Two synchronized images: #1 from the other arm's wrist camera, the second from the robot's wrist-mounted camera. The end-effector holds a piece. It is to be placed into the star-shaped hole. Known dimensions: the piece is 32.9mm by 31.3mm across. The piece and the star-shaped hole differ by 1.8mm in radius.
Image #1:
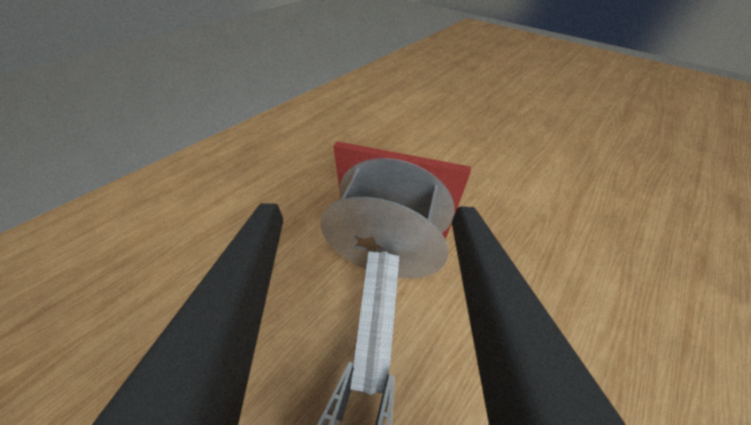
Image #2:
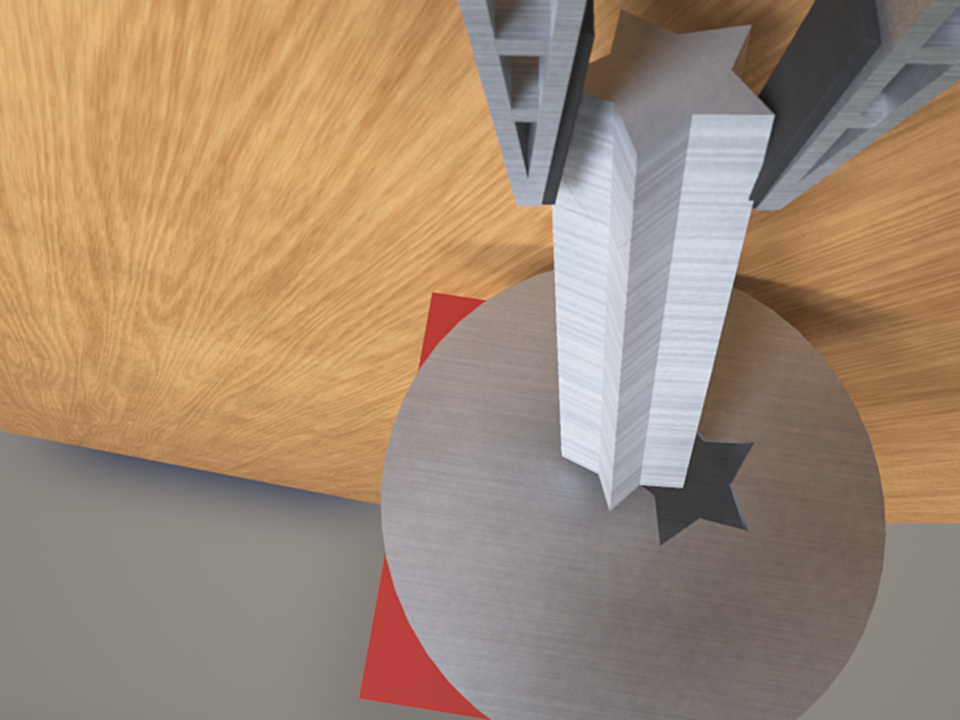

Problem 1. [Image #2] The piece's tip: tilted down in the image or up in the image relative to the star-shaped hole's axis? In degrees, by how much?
Down, 17.8°
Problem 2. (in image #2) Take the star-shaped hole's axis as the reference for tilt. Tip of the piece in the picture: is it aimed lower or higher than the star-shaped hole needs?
lower
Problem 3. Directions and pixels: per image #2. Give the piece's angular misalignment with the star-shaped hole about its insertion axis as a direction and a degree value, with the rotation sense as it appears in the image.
anticlockwise 8.2 deg
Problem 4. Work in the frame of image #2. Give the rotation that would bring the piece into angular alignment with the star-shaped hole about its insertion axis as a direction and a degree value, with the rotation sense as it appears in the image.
clockwise 8.2 deg
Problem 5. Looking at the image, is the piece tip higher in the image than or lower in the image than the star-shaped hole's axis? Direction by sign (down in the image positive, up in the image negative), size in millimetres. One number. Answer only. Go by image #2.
-5
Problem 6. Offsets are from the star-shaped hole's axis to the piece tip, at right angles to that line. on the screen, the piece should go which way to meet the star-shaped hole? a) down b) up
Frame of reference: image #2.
a
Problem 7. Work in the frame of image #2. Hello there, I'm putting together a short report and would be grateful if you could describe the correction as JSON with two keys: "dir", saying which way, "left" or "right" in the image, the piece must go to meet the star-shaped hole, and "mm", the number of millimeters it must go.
{"dir": "right", "mm": 19}
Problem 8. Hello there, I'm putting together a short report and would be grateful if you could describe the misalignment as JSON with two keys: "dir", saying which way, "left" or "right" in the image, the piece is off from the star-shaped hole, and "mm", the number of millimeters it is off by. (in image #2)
{"dir": "left", "mm": 19}
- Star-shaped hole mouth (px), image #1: [367, 245]
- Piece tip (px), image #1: [383, 255]
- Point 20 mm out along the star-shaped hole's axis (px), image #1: [362, 260]
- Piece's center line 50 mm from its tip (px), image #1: [377, 303]
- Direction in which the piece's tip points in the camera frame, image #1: [0.12, -0.92, 0.39]
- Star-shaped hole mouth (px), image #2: [690, 476]
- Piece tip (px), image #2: [626, 454]
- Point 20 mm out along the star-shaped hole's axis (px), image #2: [710, 466]
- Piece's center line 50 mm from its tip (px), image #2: [636, 352]
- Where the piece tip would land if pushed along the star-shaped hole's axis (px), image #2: [622, 457]
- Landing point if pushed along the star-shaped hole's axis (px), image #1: [384, 250]
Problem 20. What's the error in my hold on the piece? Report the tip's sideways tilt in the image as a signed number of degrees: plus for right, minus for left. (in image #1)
-12.0°
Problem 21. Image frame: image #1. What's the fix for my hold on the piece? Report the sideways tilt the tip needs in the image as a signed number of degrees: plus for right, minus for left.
12.0°
